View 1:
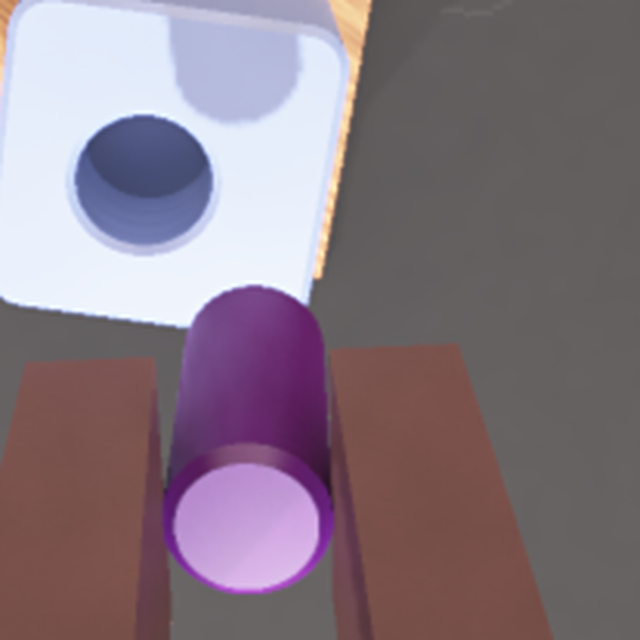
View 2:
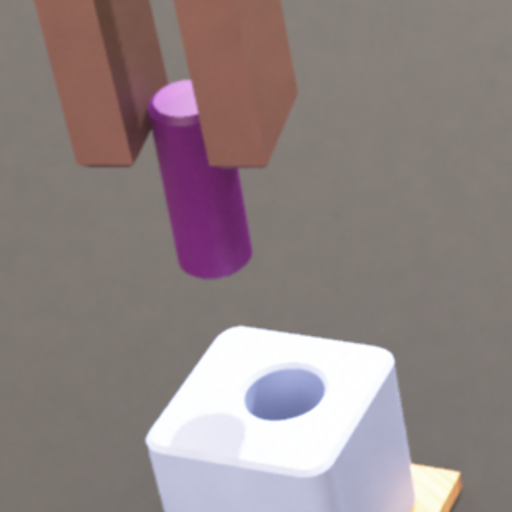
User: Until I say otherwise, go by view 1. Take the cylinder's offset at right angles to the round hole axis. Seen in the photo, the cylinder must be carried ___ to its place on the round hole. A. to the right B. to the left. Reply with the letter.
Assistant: B
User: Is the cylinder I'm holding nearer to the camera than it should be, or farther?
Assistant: It's farther than it should be.
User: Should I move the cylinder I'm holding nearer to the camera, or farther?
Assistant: I should move it nearer.
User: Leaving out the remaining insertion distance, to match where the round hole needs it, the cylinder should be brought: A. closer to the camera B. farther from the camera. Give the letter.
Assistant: A
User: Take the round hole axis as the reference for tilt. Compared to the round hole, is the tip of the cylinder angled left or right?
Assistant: Right.
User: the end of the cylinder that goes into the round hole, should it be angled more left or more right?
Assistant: left
